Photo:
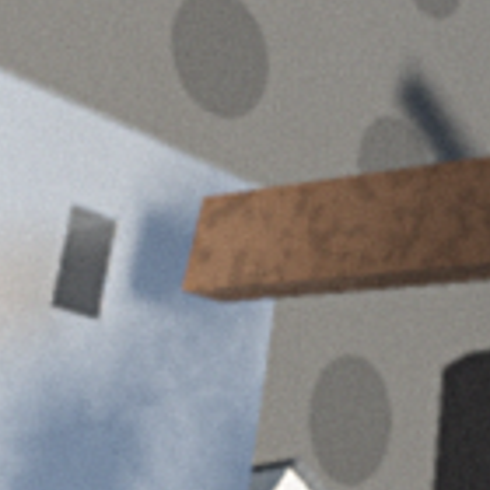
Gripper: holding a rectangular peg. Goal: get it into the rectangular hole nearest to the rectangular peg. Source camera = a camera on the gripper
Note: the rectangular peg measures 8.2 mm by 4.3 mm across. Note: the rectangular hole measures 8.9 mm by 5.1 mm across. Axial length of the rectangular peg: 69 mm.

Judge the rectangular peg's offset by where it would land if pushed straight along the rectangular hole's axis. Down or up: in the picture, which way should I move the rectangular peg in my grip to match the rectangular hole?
up

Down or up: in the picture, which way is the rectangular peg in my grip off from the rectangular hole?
down

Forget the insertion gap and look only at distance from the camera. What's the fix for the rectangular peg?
Move it toward the camera.

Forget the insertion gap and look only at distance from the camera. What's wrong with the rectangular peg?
Too far from the camera.

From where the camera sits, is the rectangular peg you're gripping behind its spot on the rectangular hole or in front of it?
Behind

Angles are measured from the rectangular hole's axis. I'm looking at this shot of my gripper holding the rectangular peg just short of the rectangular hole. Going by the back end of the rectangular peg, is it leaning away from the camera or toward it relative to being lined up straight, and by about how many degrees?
Toward the camera, 6°

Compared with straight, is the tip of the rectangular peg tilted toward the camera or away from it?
The tip is tilted 6° away from the camera.

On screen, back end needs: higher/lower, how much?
Higher, 3°

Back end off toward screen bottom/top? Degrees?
Toward screen bottom, 3°

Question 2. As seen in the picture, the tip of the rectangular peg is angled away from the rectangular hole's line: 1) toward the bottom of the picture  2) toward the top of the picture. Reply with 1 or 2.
2
